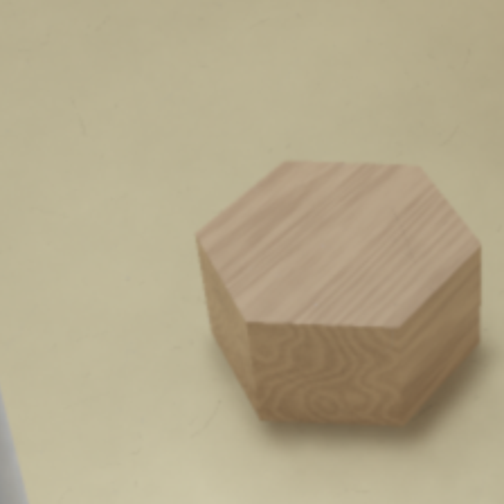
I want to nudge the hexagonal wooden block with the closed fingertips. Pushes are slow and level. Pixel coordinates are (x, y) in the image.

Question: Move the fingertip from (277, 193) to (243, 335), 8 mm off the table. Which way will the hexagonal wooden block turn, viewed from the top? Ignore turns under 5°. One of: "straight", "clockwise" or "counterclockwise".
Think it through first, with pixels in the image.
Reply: In the image, it goes mostly down.
The center of mass is at (341, 289). Projected to the push's height, it's at (344, 318).
The push's line passes left of the center of mass.
Pushing down, left of the center of mass, turns it counterclockwise.
Answer: counterclockwise
